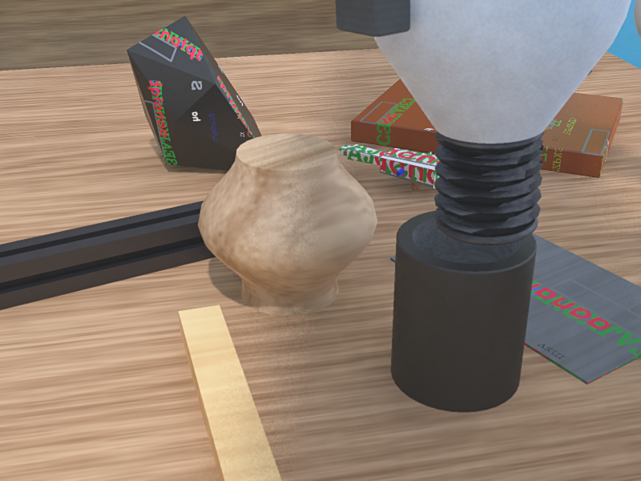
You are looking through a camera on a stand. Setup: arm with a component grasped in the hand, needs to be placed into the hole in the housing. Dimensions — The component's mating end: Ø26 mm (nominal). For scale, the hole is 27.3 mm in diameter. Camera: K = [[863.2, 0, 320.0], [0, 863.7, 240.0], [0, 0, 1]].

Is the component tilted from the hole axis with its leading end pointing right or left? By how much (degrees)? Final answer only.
3.2° right
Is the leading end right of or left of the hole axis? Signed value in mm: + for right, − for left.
+5
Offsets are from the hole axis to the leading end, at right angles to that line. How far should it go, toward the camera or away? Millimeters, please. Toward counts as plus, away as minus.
-2 mm
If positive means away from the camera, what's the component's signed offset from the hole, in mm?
-2 mm
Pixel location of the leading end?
(486, 223)
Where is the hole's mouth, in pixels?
(465, 238)
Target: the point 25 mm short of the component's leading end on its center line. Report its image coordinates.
(489, 128)
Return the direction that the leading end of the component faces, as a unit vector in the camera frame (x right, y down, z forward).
[0.06, 0.89, 0.44]
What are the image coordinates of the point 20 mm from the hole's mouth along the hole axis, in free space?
(472, 165)
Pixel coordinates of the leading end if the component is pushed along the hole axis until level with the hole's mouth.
(484, 243)
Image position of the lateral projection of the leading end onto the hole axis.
(467, 218)
